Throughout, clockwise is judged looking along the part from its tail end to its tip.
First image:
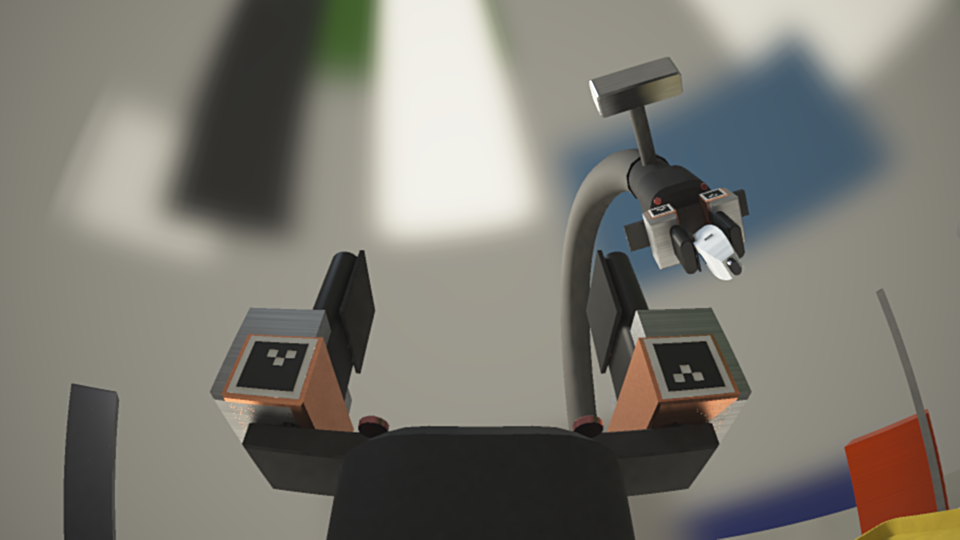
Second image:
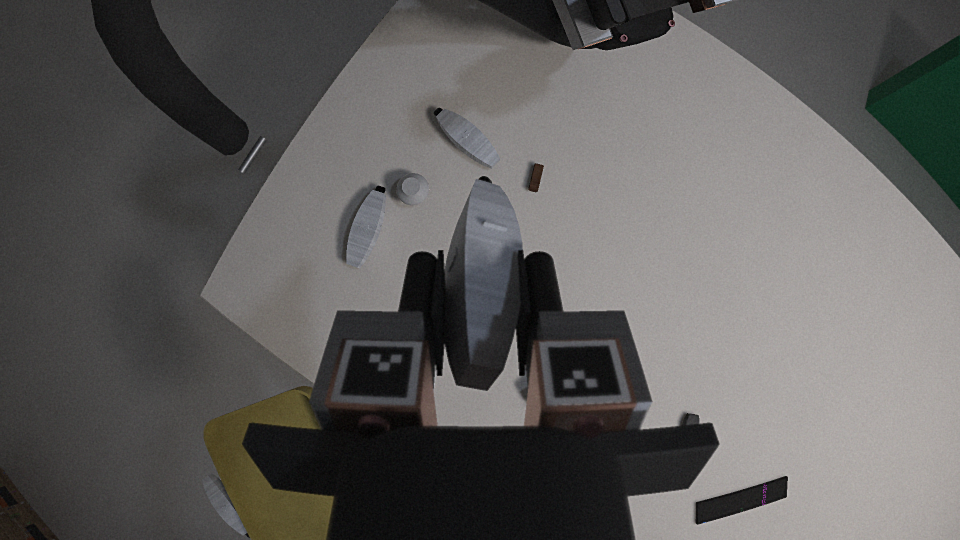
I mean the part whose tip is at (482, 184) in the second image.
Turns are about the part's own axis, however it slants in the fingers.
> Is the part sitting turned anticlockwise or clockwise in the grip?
clockwise
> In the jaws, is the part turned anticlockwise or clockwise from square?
clockwise
